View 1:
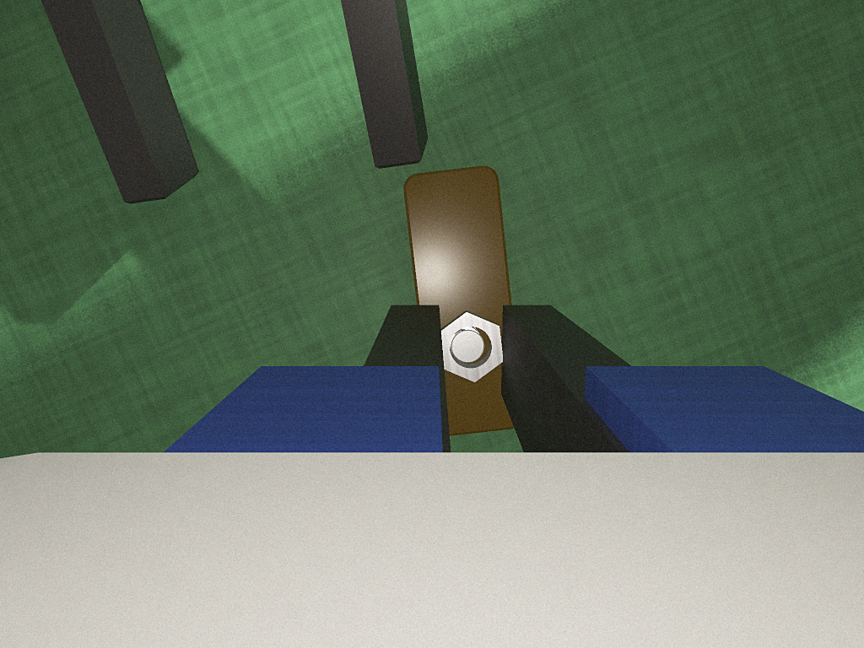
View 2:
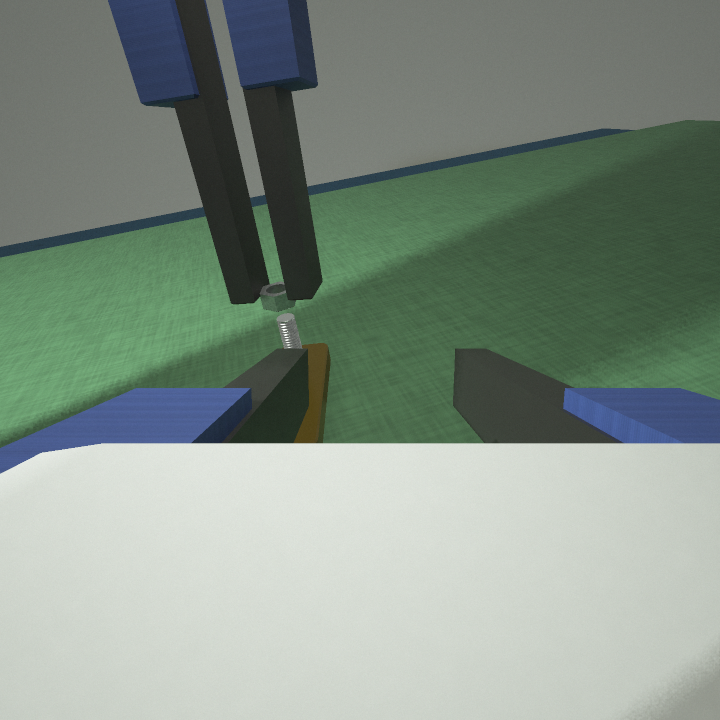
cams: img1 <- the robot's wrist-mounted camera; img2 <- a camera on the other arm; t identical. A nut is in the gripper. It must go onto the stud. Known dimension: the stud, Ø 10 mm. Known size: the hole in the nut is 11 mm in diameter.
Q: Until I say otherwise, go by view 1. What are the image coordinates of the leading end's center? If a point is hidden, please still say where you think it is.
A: [469, 343]
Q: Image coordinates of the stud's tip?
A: [467, 346]
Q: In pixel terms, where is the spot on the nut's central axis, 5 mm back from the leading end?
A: [470, 345]
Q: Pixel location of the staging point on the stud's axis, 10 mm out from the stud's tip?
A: [469, 350]
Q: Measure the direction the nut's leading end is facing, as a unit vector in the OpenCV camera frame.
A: [0.03, -0.08, 1.00]
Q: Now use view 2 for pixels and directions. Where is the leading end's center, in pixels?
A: [280, 304]
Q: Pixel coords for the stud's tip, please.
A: [285, 317]
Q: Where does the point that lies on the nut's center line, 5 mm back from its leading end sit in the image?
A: [278, 295]
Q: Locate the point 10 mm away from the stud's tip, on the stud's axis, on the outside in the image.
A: [280, 300]
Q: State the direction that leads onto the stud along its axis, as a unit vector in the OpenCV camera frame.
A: [0.13, 0.82, 0.56]
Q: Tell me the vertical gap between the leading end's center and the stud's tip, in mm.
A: 8.7 mm
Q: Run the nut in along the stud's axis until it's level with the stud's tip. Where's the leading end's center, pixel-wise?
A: [284, 318]
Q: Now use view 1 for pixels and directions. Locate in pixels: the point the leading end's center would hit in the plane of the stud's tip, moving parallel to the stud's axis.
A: [468, 340]
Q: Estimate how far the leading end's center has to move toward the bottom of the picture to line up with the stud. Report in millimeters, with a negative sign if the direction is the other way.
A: +1.7
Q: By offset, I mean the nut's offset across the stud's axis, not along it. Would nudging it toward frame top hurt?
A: Yes
